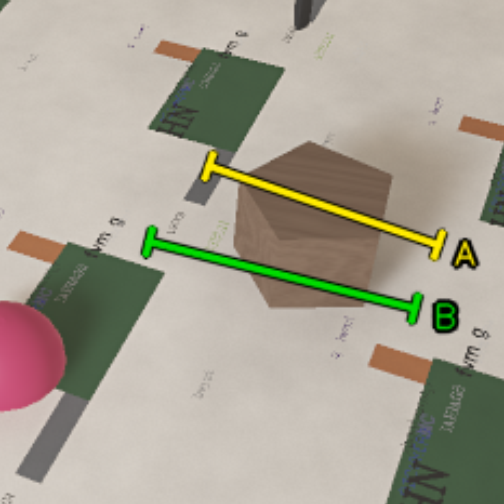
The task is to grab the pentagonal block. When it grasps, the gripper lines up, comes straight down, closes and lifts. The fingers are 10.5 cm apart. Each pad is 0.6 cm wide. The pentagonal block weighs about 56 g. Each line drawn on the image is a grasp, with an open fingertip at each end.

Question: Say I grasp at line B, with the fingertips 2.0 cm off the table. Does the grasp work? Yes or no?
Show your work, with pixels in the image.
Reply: Open fingertips: (149, 241) and (414, 308)
Way in: clear.
The fingers overlap it by 1.8 cm from their tips.
They only catch its edge, so the first finger pushes it aside.
Answer: No
